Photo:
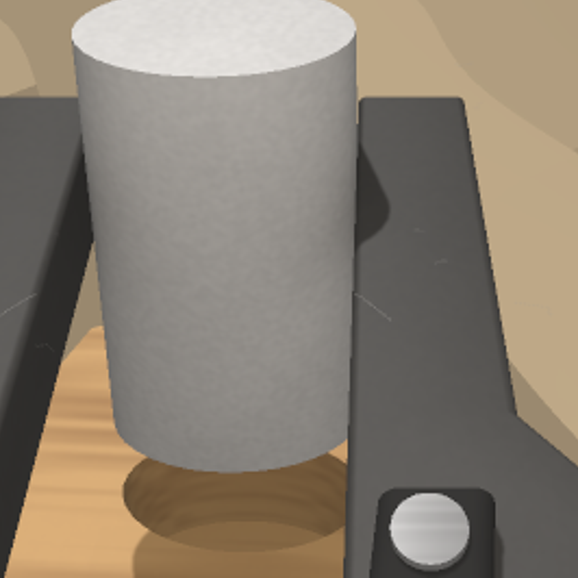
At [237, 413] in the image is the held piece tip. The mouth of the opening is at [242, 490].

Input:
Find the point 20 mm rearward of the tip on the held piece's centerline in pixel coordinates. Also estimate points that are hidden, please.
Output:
[227, 244]
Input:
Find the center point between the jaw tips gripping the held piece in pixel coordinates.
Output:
[231, 145]
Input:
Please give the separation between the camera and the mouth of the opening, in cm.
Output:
15.1 cm
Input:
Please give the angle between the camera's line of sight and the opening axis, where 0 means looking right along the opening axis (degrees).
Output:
39
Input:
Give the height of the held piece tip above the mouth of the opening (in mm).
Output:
10.0
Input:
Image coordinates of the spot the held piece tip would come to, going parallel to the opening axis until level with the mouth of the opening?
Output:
[242, 490]
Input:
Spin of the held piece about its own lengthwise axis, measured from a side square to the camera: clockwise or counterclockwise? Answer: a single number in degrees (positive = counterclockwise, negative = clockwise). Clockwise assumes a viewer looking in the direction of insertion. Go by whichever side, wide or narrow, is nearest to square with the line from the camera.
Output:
-9
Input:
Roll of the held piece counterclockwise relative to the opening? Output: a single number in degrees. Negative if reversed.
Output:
3
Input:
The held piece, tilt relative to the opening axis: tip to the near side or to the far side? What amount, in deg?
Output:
0°
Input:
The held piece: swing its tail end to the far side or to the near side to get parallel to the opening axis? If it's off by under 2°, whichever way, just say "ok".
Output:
ok
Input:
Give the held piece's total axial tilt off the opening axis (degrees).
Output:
0
